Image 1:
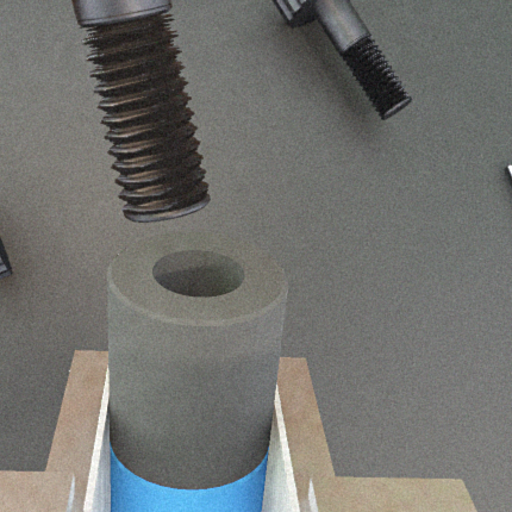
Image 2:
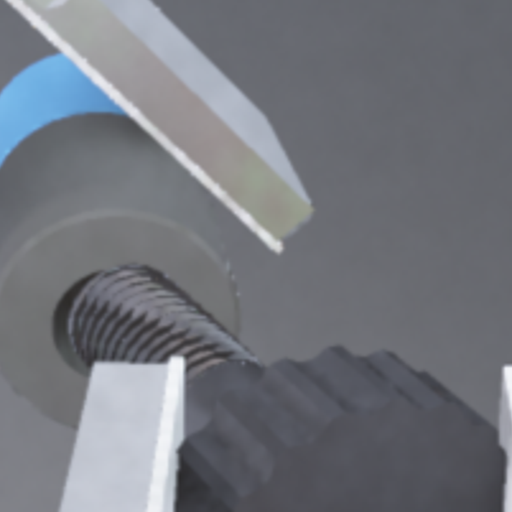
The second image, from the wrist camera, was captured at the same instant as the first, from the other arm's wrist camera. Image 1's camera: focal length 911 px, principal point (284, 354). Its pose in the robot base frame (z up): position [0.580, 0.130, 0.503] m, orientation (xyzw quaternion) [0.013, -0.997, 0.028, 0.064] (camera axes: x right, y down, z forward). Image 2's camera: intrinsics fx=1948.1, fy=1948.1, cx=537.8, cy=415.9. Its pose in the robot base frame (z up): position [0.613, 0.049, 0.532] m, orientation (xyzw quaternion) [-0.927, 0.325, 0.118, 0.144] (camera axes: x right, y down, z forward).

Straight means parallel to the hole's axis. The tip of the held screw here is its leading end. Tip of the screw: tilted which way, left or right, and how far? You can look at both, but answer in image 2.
18° to the left
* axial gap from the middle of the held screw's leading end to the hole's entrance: 8 mm

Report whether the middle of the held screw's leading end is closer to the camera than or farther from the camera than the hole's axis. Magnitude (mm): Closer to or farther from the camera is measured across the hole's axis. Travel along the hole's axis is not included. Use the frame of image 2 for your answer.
4 mm closer

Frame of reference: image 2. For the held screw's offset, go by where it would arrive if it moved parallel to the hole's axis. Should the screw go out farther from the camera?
Yes
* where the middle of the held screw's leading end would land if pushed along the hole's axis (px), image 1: (165, 289)
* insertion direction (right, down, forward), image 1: [-0.10, 0.81, 0.57]
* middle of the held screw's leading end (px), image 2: (124, 318)
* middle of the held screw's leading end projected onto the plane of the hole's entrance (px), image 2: (116, 267)

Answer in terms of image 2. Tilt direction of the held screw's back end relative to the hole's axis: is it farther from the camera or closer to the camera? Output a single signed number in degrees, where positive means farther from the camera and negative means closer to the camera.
1
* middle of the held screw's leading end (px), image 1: (167, 208)
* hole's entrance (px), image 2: (116, 326)
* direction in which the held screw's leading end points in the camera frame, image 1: [0.16, 0.89, 0.42]
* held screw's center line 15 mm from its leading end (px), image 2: (219, 412)
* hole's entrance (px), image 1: (198, 272)
